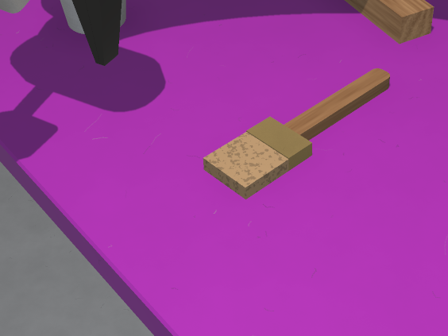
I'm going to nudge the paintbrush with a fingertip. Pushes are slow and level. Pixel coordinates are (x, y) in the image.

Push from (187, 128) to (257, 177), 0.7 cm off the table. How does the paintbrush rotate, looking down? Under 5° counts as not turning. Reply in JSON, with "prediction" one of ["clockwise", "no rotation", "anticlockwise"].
{"prediction": "anticlockwise"}

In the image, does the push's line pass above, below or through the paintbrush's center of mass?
Below it

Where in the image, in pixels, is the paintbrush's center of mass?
(293, 134)
